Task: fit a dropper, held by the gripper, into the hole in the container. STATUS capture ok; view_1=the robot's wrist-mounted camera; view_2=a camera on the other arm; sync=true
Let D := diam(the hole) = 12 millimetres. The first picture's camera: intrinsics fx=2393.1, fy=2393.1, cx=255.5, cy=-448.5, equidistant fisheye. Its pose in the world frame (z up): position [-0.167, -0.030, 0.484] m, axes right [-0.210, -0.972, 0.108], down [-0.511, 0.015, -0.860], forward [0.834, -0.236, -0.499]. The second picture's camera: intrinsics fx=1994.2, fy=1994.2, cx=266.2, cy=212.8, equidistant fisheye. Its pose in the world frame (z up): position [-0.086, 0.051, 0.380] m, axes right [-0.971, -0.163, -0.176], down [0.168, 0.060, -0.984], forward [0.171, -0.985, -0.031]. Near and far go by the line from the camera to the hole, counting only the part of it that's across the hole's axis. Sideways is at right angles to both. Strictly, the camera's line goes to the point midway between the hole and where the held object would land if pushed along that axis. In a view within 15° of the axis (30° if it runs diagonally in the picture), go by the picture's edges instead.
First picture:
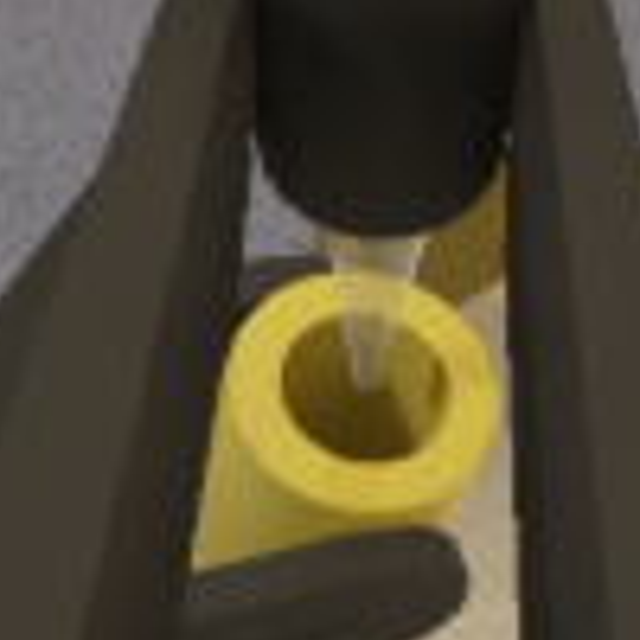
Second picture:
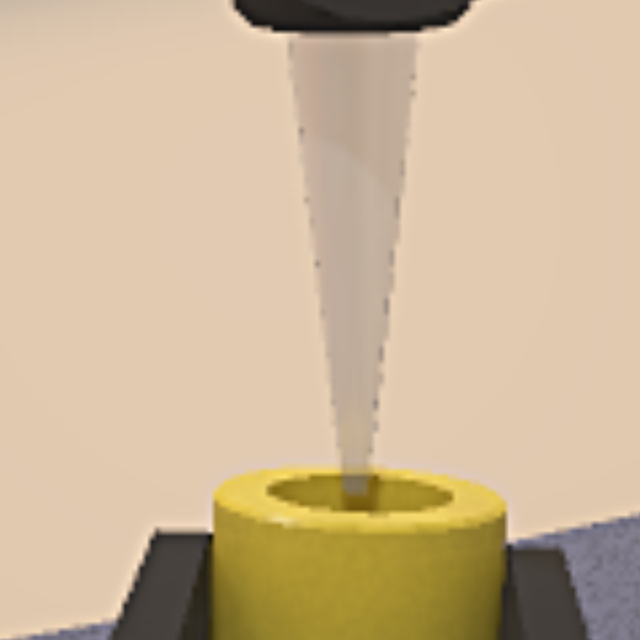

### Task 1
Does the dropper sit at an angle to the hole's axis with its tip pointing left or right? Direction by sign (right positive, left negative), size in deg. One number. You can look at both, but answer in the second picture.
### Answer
2.5
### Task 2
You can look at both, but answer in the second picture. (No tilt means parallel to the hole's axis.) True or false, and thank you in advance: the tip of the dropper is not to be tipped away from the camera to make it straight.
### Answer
True
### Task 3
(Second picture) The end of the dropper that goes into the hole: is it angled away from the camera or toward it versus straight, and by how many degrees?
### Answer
Away from the camera, 8.8°
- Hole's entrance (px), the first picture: x=365, y=387
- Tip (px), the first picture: x=366, y=380
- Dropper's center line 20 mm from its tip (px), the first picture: x=375, y=232
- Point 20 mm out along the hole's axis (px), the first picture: x=426, y=240
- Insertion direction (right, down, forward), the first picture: [-0.15, 0.73, 0.67]
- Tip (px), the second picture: x=355, y=489
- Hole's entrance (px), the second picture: x=360, y=493
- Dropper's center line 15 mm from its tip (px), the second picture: x=354, y=262
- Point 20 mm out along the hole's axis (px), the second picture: x=374, y=182
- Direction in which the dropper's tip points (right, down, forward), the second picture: [0.02, 0.98, 0.22]
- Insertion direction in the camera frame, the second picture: [-0.04, 1.00, 0.07]
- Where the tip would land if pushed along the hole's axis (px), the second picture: x=354, y=492
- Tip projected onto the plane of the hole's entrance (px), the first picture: x=365, y=382
